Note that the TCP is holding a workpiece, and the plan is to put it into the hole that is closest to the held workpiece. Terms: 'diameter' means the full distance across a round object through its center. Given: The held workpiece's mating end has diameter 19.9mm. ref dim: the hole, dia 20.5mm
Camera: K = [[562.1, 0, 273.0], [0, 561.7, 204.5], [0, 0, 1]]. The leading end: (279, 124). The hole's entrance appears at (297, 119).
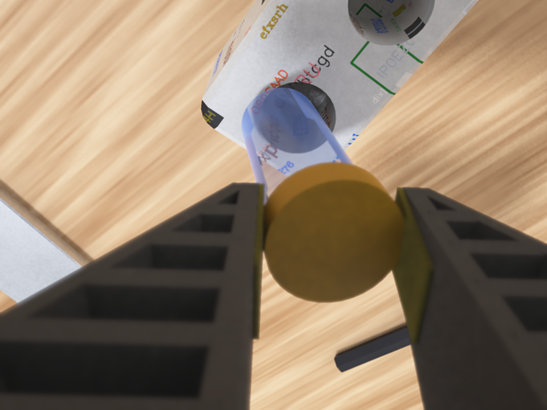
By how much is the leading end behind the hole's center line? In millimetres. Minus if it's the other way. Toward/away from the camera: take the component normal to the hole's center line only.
0
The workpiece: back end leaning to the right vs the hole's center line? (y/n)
yes
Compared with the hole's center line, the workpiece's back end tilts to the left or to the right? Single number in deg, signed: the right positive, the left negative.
9
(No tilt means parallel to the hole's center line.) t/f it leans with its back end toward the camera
true
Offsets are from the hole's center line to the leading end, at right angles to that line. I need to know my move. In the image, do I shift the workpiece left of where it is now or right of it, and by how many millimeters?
Right of it, 5 mm
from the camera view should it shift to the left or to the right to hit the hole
to the right
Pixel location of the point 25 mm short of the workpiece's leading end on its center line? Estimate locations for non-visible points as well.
(296, 162)
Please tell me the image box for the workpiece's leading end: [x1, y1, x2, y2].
[244, 90, 312, 155]
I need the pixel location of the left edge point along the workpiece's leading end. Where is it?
(244, 127)
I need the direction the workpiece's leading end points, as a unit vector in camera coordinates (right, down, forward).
[-0.15, -0.46, 0.87]
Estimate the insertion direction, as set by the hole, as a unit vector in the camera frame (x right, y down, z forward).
[0.01, -0.53, 0.85]
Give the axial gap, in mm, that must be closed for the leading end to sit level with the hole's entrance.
4 mm
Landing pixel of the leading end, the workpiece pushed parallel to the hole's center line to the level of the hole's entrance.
(279, 118)
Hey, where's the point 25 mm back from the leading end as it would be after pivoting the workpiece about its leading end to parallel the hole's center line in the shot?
(278, 170)
